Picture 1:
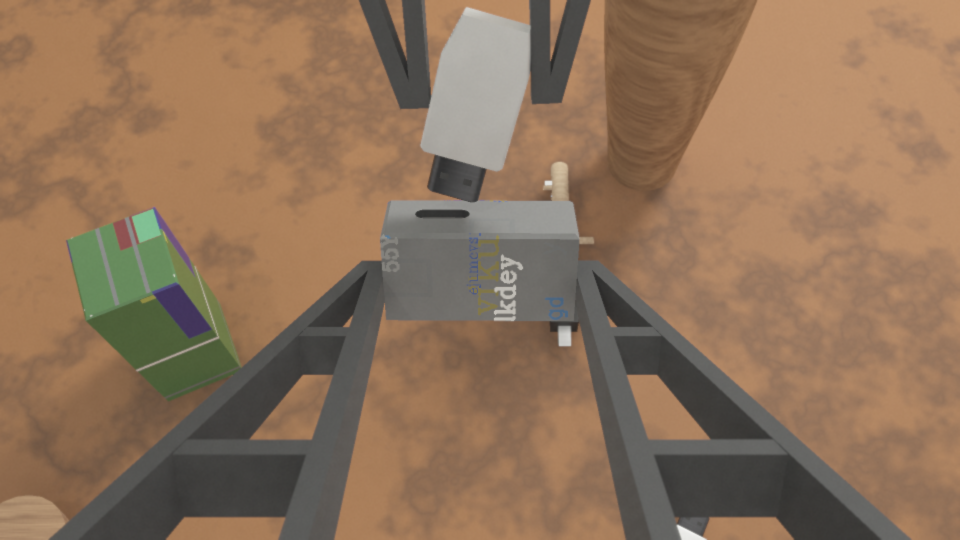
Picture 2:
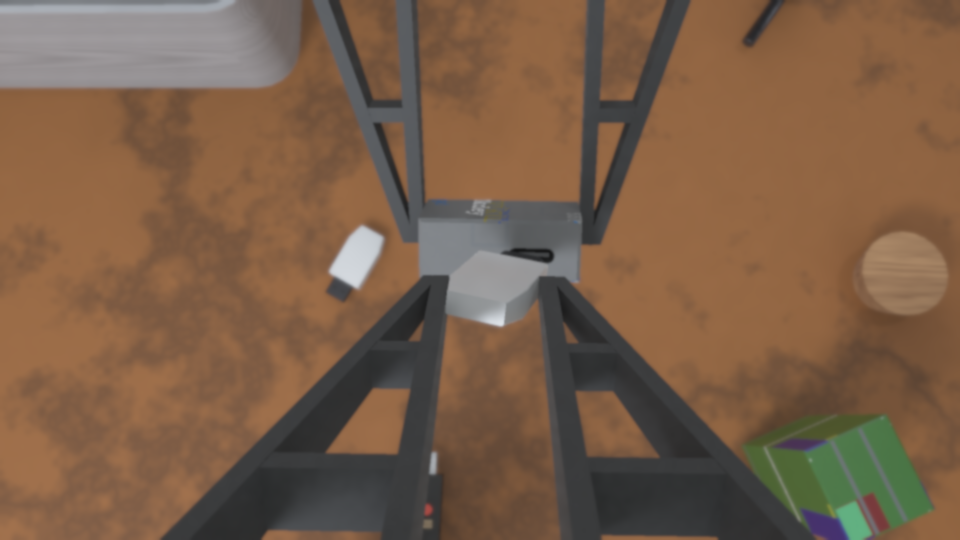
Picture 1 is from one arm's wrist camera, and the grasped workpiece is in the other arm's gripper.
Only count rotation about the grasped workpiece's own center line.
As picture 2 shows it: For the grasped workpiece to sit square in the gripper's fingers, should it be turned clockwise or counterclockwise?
counterclockwise
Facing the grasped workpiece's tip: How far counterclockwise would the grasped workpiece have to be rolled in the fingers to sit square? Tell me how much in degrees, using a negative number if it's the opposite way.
-6
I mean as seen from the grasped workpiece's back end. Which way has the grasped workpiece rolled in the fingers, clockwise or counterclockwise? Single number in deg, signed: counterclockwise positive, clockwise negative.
-6
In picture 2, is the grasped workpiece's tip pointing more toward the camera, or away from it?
away
